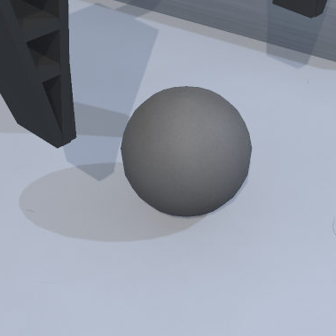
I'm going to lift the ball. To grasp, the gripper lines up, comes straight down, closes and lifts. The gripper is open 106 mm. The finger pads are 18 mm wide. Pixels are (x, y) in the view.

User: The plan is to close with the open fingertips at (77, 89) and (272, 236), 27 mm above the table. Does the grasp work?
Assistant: Yes.
